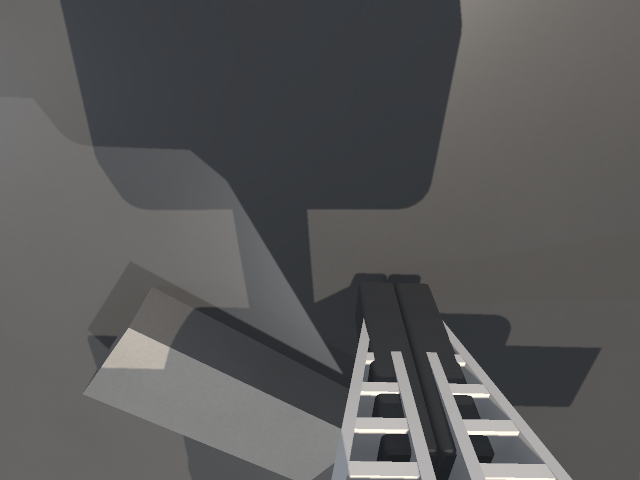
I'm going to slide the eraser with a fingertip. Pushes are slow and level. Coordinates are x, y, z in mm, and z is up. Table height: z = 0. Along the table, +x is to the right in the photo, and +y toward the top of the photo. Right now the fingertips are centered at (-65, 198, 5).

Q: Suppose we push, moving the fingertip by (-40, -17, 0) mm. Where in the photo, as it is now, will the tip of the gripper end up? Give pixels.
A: (212, 359)

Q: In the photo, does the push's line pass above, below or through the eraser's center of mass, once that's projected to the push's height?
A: Above it

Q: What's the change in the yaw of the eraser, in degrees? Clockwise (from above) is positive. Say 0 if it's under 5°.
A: -27
